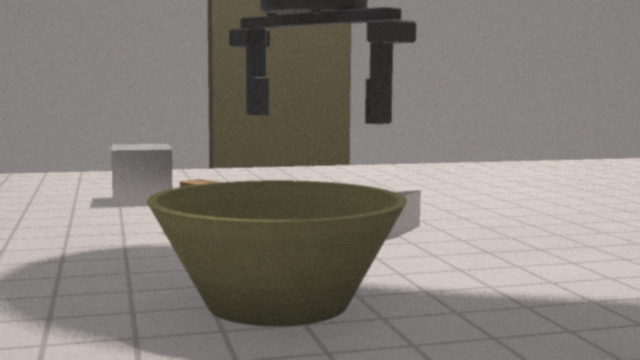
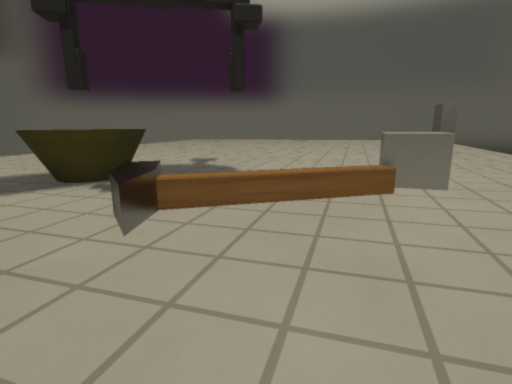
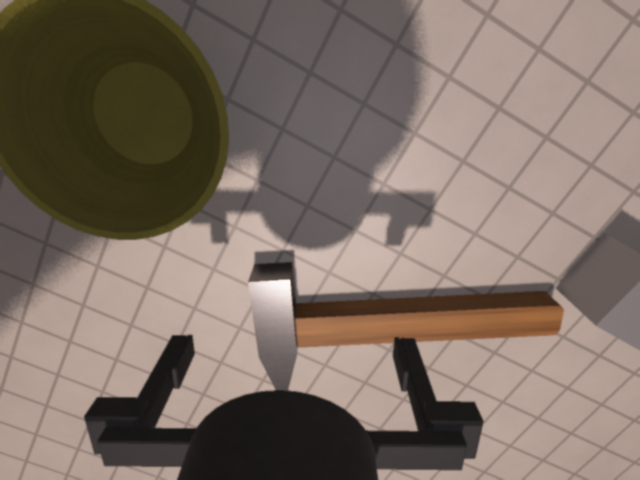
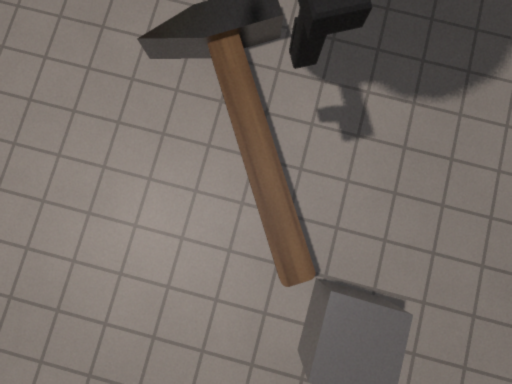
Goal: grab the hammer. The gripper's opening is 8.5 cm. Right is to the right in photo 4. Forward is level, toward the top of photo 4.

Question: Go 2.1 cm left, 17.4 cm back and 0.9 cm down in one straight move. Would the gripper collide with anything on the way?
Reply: No.
